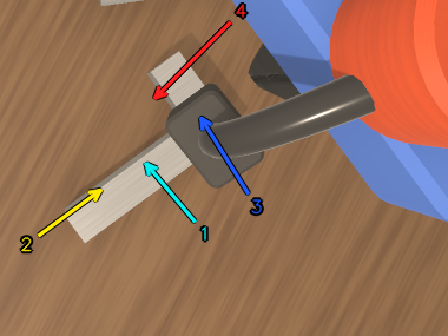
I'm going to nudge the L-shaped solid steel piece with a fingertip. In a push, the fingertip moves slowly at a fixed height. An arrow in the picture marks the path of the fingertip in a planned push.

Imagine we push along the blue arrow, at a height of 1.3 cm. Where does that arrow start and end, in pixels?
From (247, 192) to (201, 118)

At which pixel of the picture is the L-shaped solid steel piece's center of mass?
(156, 149)

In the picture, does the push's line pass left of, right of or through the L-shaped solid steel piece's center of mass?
Right of it

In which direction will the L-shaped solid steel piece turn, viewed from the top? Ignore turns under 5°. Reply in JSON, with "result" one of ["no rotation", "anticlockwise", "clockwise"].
{"result": "anticlockwise"}
